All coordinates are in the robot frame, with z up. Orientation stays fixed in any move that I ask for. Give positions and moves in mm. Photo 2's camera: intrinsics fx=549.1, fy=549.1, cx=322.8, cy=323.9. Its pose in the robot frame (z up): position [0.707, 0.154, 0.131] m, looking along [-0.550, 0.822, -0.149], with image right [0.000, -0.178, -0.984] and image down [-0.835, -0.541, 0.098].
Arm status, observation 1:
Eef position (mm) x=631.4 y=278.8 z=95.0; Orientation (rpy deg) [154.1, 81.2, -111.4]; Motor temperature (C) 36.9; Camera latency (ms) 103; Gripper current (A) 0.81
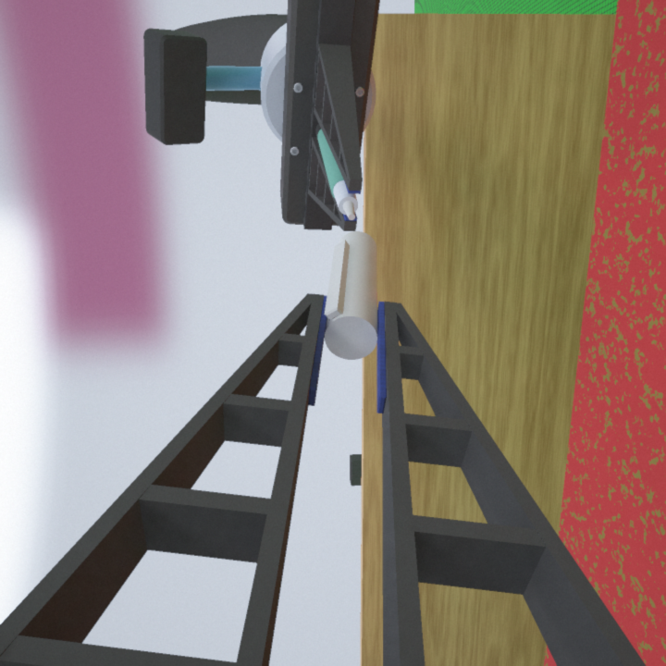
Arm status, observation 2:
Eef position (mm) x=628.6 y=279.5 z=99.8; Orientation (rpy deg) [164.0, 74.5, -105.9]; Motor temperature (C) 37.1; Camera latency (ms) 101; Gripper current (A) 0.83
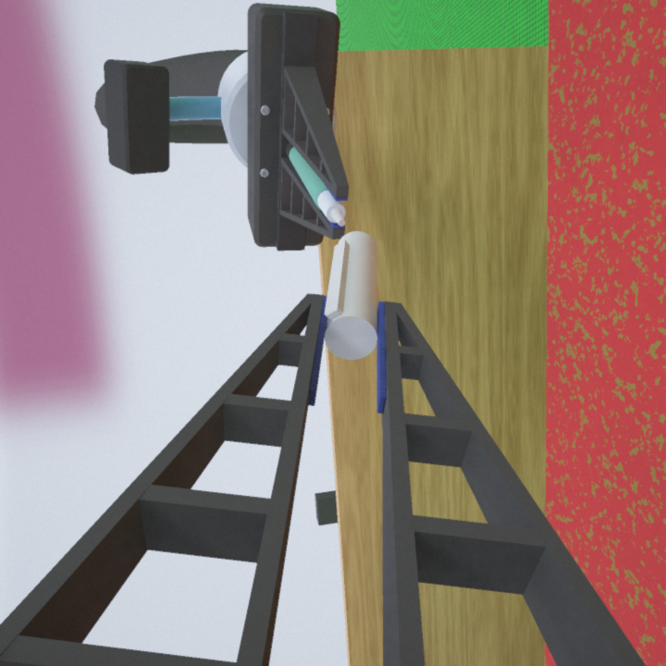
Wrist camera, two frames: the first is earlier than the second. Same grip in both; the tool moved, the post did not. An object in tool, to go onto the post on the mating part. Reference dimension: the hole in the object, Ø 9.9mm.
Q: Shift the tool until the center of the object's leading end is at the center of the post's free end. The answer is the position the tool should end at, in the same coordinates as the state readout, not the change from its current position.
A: x=625.4 y=310.0 z=98.5
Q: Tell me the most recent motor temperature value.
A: 37.1 C
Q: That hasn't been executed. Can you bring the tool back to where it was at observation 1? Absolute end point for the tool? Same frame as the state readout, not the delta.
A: x=631.4 y=278.8 z=95.0
